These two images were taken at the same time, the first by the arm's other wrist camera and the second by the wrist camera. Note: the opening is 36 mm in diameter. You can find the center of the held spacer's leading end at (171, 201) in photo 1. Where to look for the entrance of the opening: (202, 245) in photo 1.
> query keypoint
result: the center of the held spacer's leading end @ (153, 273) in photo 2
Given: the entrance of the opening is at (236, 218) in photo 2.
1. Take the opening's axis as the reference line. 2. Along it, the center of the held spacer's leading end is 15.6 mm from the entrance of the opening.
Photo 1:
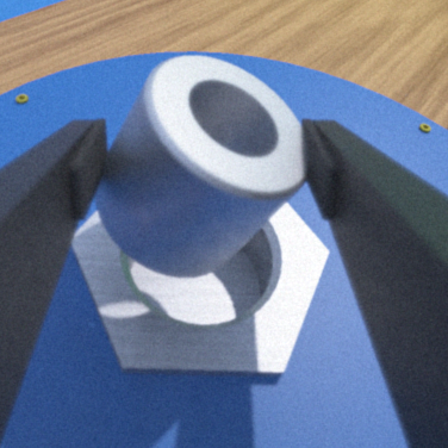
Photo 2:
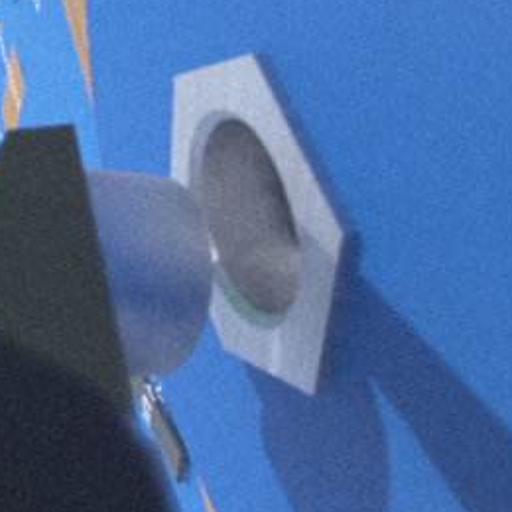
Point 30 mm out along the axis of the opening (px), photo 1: (217, 161)
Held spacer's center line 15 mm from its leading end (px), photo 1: (201, 161)
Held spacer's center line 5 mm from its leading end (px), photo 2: (129, 272)
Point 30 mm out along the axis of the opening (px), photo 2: (77, 255)
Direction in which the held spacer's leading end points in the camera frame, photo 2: [0.88, 0.12, 0.46]
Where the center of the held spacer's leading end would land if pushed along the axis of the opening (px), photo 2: (230, 254)
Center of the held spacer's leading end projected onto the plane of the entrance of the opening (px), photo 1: (167, 241)

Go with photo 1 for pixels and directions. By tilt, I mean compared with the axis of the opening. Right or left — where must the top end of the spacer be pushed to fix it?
It must be pushed to the left.

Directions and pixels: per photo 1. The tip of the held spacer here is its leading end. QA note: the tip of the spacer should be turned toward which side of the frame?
Right

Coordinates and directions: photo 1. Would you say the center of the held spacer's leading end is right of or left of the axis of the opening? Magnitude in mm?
8.7 mm left
